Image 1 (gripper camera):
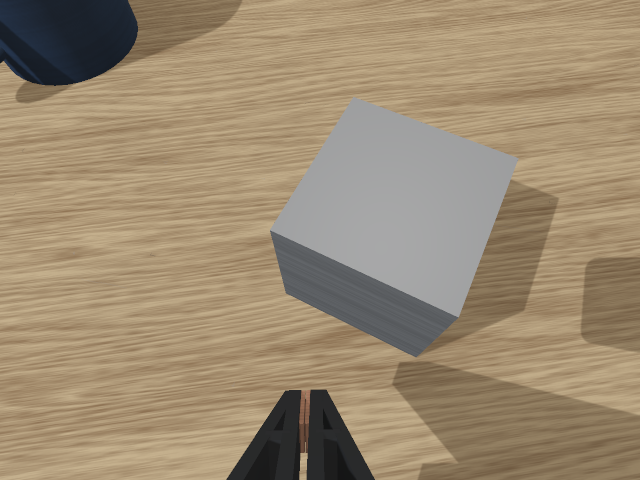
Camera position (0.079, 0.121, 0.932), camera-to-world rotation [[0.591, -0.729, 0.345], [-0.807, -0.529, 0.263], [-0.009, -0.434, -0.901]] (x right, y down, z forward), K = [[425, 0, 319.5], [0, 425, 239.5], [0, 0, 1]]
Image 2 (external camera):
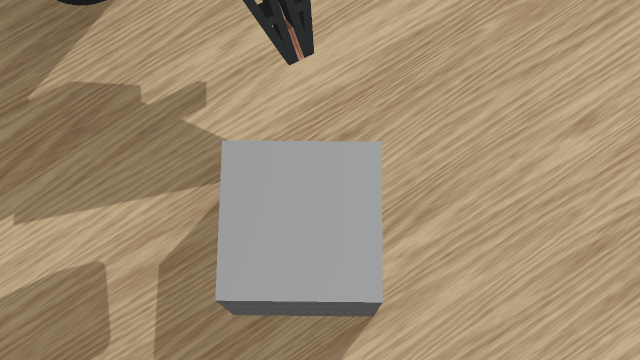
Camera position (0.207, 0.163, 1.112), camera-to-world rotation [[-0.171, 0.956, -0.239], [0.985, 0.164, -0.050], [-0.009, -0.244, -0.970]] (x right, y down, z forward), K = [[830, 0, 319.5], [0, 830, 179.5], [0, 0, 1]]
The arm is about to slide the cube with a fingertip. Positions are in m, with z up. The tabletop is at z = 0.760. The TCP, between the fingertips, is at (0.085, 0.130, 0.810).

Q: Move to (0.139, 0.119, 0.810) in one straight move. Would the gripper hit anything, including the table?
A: Yes.

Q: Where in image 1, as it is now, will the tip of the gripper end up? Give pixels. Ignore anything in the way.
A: (443, 274)

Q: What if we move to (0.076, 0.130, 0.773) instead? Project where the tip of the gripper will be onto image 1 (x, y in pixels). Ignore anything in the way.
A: (295, 434)

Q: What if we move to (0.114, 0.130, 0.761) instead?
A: (356, 349)

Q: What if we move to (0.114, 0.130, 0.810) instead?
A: (367, 316)

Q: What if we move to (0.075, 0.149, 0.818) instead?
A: (225, 386)

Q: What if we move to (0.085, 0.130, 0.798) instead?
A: (307, 407)

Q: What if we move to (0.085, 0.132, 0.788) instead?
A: (305, 407)

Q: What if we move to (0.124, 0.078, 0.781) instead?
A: (507, 408)
